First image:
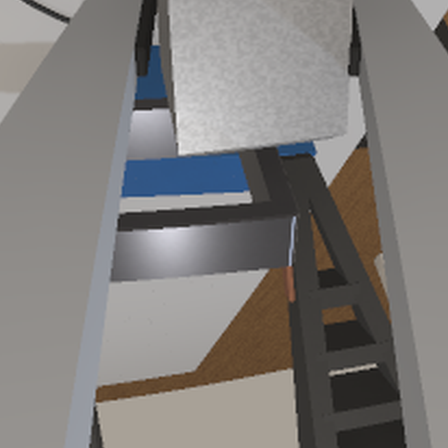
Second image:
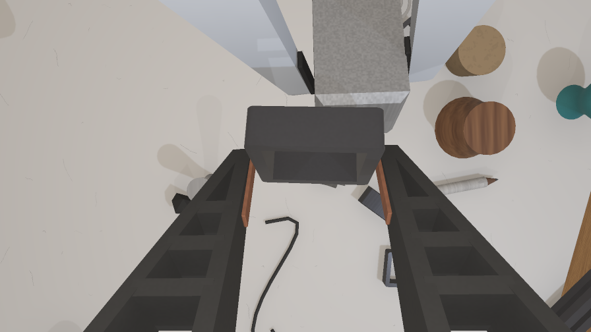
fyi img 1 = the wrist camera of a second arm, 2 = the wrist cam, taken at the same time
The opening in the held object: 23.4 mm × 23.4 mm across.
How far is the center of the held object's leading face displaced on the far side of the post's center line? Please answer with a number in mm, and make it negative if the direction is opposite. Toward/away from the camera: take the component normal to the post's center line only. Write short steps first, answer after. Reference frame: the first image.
The first image: leading end at (172, 155), post at (248, 109)
The second image: leading end at (315, 132), post at (357, 120)
Let g be the gap along the axis, d the offset away from the first image's camera, and s the offset to the right in the first image
s ≈ -11.0 mm
In the first image it looks 6.4 mm out along the axis: 0.82 g - 0.57 d - 0.03 s = 6.4
In the second image it looks 2.3 mm out along the axis: 0.91 g + 0.41 d = 2.3
Solving: g = 4.4 mm, d = -4.3 mm
Final answer: -4.3

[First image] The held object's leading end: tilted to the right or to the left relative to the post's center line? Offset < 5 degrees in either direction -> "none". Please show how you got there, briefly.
Leading end at (172, 155)
10 mm back along its center line: (173, 208)
If it were straight, that would be at (177, 208)
The difference has a component of 3.6 px to the left
At about 6.81 px/mm, that's 3.6 / 6.81 = 0.5 mm
Its rear end leans asin(0.5 / 10) = 3° that way, so its leading end points to the right
Final answer: none

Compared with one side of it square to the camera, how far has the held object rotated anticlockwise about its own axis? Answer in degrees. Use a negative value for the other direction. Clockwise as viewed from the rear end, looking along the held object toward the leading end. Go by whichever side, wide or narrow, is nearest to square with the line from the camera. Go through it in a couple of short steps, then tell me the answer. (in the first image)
Across its leading end, its midline runs from (65, 161) to (277, 147)
Square to the camera, that would run from (66, 154) to (279, 154)
So it's rolled about 6° clockwise
Final answer: -6

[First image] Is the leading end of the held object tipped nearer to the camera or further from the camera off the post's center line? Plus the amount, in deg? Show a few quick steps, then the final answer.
Leading end at (172, 155)
10 mm back along its center line: (173, 208)
If it were straight, that would be at (177, 208)
The difference has a component of 0.2 px nearer to the camera
At about 4.4 px/mm, that's 0.2 / 4.4 = 0.0 mm
Its rear end leans asin(0.0 / 10) = 0° that way
Final answer: 0 degrees

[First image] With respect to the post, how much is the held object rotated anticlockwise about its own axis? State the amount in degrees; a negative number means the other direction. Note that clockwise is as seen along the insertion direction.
0

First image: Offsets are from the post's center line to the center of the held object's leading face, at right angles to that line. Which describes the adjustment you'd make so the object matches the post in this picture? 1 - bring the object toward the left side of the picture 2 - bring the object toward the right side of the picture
2

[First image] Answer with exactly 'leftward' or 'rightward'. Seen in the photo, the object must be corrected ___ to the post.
rightward
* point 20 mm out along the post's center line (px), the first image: (250, 214)
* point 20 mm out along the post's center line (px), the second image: (362, 193)
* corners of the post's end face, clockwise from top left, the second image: (323, 105), (400, 102), (387, 132), (322, 134)
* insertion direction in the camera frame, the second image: [-0.01, -0.96, 0.30]
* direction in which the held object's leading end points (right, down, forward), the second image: [0.05, -0.96, 0.29]
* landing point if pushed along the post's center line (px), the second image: (314, 117)
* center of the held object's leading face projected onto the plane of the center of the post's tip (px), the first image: (171, 130)

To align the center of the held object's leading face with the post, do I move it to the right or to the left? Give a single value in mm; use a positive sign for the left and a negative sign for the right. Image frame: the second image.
-11.2

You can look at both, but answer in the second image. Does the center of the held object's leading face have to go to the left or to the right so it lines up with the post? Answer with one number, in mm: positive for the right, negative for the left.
11.2
